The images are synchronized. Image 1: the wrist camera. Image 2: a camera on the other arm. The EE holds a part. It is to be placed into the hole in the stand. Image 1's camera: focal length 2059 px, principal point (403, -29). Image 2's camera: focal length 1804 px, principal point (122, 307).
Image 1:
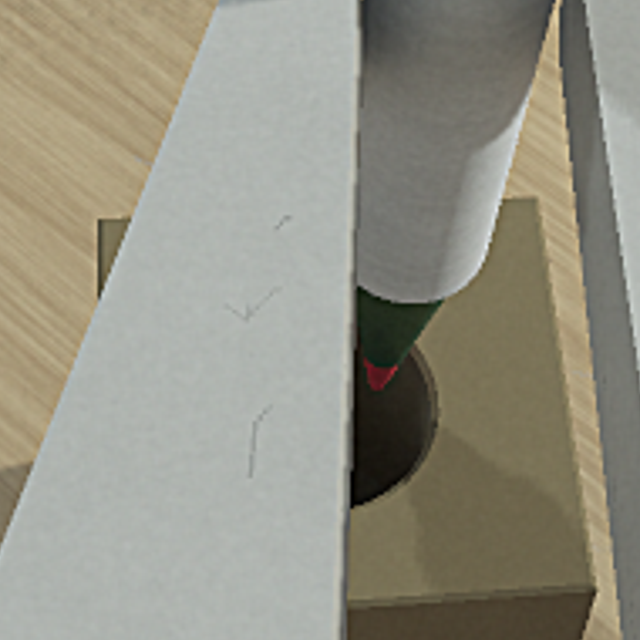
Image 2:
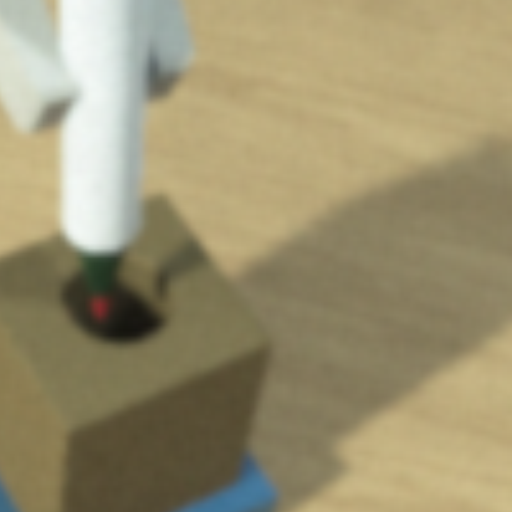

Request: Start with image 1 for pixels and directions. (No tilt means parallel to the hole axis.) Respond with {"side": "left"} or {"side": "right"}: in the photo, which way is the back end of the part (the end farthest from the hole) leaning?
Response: {"side": "right"}
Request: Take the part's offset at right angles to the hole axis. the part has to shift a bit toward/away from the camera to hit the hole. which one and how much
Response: toward, 2.5 mm
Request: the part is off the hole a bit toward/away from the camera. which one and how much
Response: away, 2.5 mm
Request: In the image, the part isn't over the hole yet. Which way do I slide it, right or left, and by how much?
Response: Left, 5.1 mm
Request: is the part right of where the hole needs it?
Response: yes
